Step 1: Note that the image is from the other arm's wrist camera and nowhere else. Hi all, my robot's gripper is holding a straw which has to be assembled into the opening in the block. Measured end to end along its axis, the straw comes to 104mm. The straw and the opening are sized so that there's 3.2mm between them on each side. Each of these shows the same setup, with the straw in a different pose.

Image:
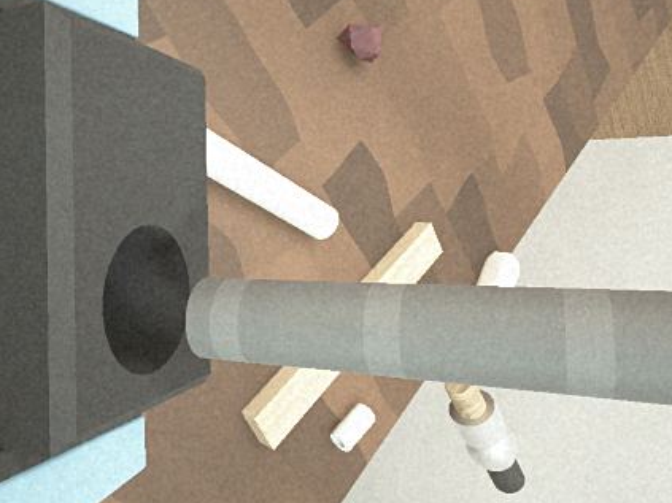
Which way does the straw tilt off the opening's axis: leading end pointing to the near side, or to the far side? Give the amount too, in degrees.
far side, 0.1 degrees

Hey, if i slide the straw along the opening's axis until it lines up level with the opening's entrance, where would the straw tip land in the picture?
(156, 314)

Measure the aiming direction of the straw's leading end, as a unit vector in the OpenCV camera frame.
[-0.89, 0.03, 0.46]

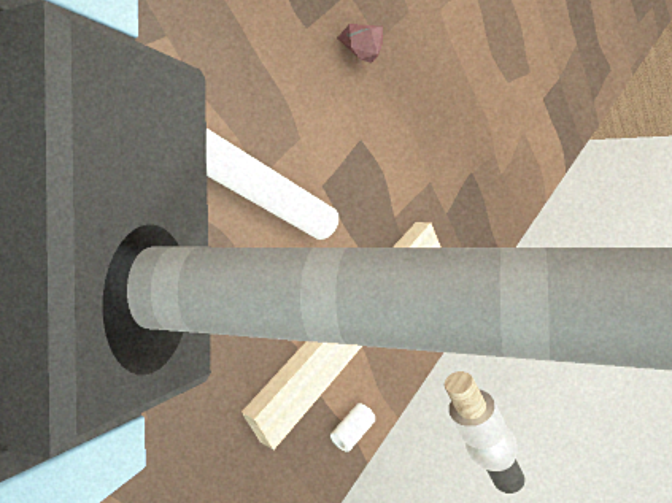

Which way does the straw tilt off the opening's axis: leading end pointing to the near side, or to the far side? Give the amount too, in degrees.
0.0 degrees

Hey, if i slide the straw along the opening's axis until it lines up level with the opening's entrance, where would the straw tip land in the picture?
(134, 286)

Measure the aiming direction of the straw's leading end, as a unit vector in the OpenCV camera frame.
[-0.89, 0.03, 0.46]

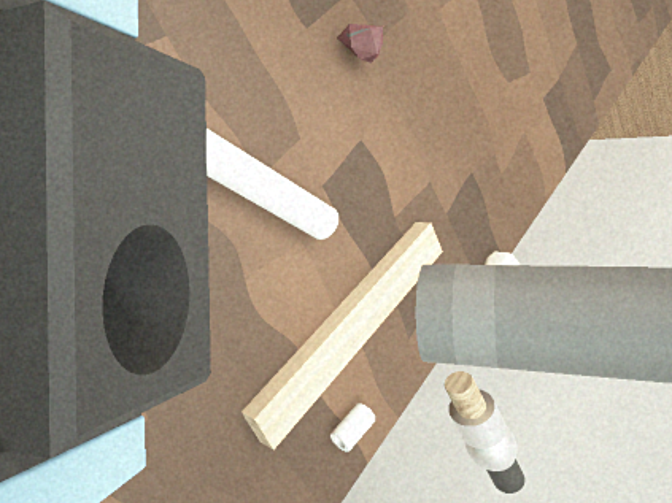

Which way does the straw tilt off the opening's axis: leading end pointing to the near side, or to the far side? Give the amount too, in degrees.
0.0 degrees

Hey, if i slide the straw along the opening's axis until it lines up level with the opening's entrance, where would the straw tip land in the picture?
(150, 298)

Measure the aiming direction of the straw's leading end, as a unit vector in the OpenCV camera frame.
[-0.89, 0.03, 0.46]

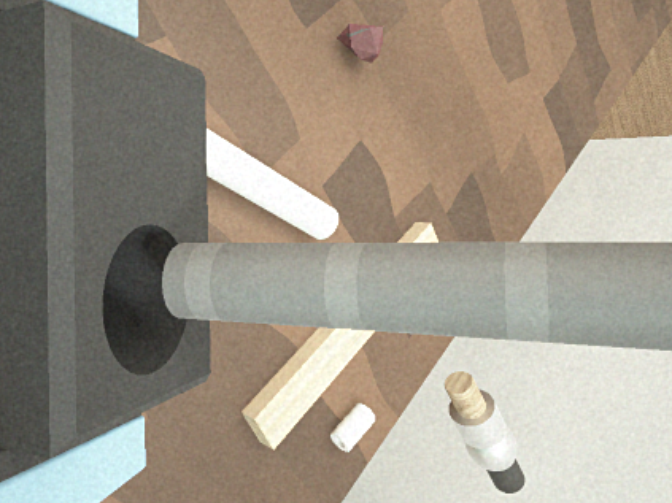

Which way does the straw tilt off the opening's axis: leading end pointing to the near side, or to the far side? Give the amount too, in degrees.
0.0 degrees

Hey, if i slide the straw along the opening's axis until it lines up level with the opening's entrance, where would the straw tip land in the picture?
(166, 279)

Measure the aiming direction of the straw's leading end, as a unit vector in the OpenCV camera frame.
[-0.89, 0.03, 0.46]

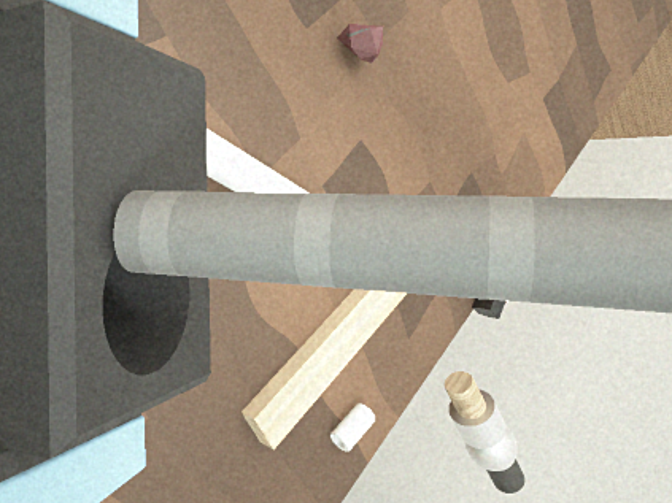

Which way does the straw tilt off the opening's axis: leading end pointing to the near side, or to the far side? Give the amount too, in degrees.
near side, 5.8 degrees

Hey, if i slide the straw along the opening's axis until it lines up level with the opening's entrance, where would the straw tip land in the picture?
(126, 231)

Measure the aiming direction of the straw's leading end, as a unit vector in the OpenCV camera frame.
[-0.93, -0.03, 0.37]

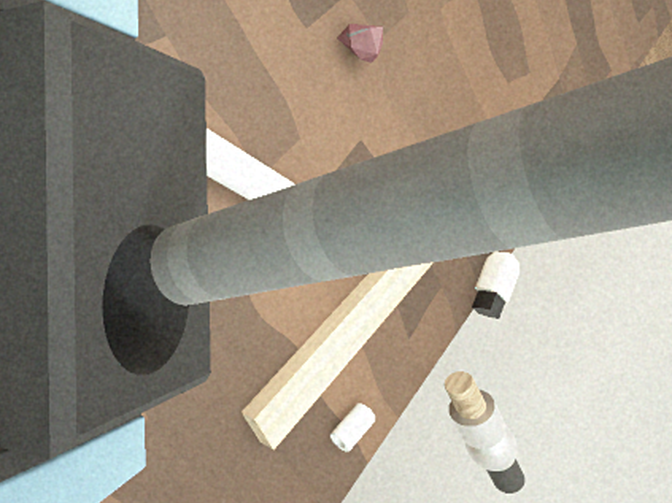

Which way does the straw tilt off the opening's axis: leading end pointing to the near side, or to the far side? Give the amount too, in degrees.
far side, 20.2 degrees

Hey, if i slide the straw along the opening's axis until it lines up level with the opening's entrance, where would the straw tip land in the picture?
(143, 263)

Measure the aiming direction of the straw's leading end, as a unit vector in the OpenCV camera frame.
[-0.67, 0.22, 0.71]

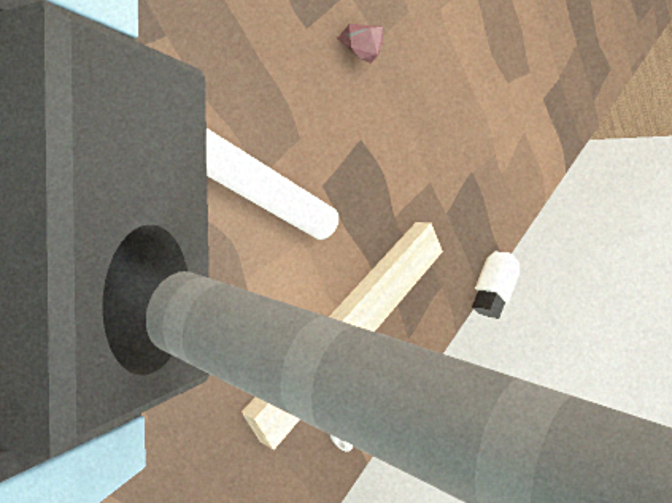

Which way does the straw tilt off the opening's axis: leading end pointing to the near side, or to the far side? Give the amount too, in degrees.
far side, 17.8 degrees

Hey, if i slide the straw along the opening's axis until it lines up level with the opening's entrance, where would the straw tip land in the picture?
(141, 309)

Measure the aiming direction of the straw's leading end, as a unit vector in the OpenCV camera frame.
[-0.68, -0.13, 0.73]

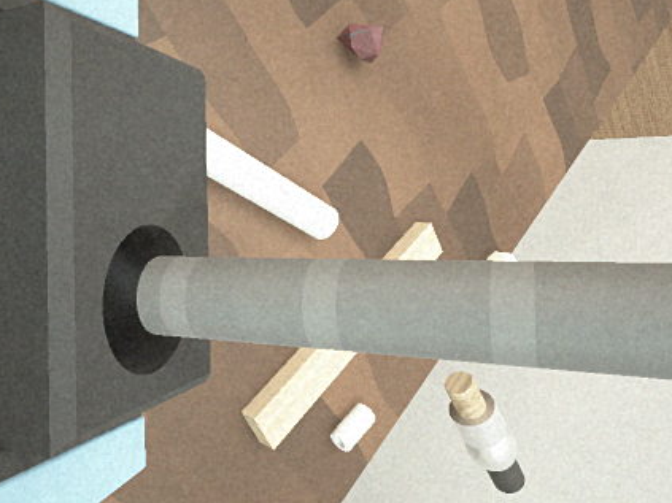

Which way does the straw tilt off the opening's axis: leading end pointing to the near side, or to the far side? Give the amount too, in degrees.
far side, 0.2 degrees

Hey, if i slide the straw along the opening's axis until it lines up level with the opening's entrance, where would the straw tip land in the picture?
(149, 294)

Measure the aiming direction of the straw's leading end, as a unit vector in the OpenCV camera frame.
[-0.88, 0.03, 0.47]
